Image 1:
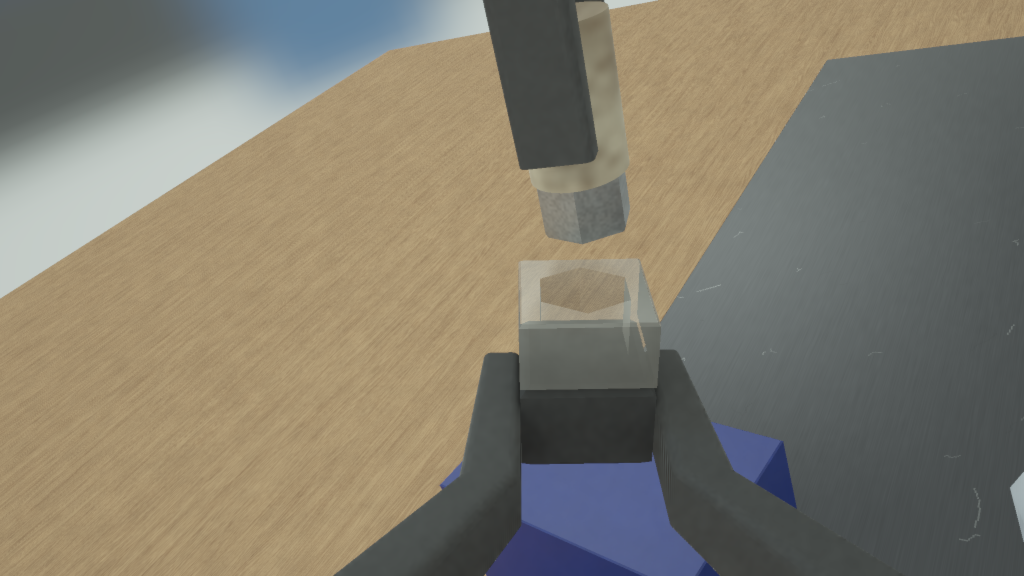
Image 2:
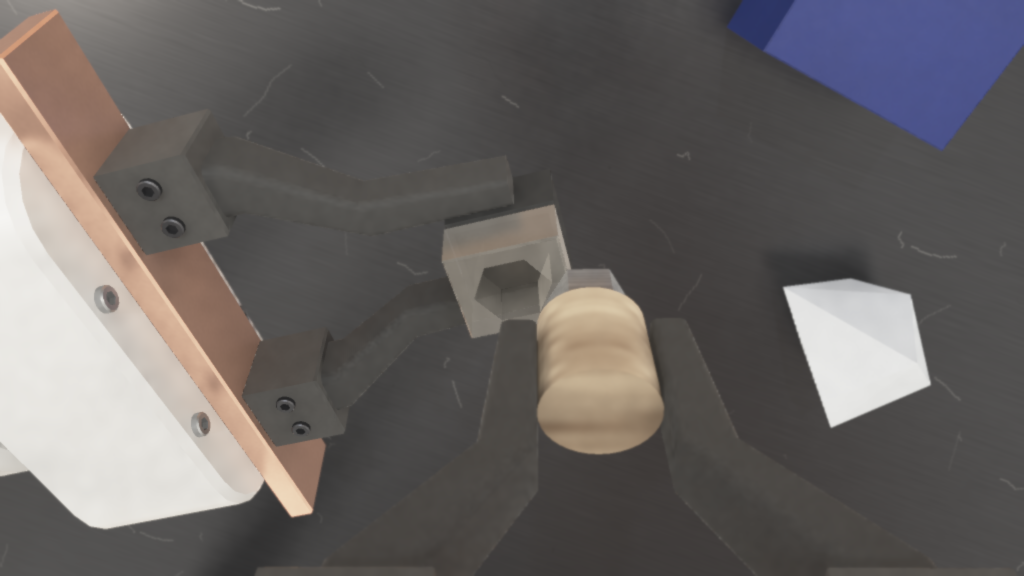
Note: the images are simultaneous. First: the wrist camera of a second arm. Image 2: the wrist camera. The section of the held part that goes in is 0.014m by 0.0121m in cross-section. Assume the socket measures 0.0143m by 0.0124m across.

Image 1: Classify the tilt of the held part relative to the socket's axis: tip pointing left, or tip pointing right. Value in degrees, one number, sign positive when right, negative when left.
+10

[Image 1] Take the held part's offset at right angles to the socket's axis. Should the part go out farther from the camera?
No

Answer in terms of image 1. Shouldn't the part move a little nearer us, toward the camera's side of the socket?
Yes
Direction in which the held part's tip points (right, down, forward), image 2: [0.03, -0.49, 0.87]
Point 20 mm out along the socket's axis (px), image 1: (586, 152)
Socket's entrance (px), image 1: (584, 289)
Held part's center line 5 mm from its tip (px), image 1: (584, 195)
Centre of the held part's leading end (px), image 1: (589, 225)
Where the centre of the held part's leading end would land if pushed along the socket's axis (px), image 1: (588, 251)
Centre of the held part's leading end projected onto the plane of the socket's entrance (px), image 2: (584, 282)
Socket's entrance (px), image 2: (512, 290)

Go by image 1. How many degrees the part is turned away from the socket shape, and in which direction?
13° clockwise

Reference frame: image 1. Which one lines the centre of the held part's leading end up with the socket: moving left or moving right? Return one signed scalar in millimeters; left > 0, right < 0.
+1

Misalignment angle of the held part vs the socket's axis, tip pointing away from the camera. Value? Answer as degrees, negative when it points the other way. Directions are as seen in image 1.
+1
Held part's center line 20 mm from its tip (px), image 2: (595, 365)
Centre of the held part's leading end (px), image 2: (587, 298)
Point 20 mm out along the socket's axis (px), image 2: (516, 370)
